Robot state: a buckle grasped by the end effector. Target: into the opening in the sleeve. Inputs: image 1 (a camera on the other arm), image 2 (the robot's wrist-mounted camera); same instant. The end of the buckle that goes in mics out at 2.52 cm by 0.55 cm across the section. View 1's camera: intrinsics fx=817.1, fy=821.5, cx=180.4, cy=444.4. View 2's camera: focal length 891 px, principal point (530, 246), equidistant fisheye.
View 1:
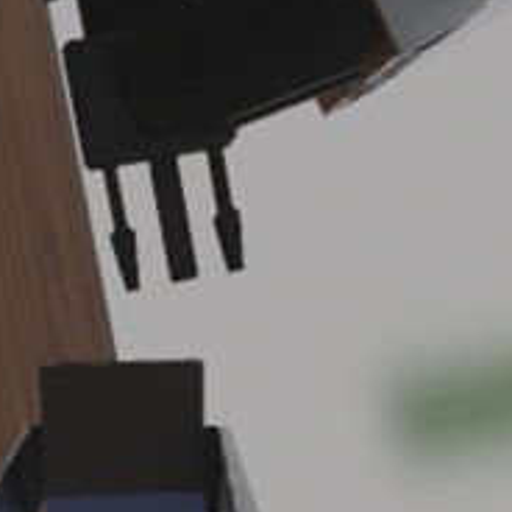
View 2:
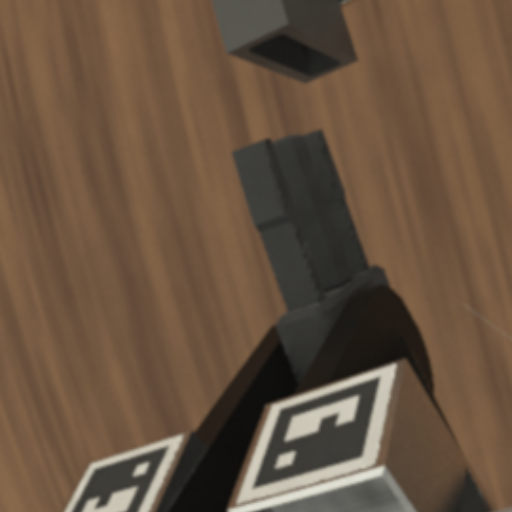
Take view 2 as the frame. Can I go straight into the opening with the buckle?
No. Swing the buckle's rear end 9.8° closer to the camera, pivoting on its leading end. Shift the buckle 7 mm right and 11 mm farther from the camera. Then slide it straight in.
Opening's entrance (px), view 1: (121, 362)
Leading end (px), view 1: (184, 280)
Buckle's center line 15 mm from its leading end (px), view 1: (169, 200)
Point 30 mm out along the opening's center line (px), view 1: (116, 198)
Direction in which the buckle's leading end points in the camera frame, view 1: [0.19, 0.97, 0.13]
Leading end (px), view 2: (279, 139)
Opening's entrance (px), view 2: (297, 57)
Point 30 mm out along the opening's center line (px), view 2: (354, 230)
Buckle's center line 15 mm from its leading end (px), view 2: (312, 235)
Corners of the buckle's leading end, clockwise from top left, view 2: (230, 152), (264, 139), (323, 129), (293, 140)
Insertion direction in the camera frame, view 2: [-0.34, -0.94, 0.03]
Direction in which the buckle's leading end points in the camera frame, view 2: [-0.31, -0.94, -0.14]
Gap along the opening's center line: 15 mm
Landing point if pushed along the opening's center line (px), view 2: (252, 48)
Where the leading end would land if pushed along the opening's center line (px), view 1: (186, 359)
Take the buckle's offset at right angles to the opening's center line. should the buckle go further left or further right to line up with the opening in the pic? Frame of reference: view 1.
further left
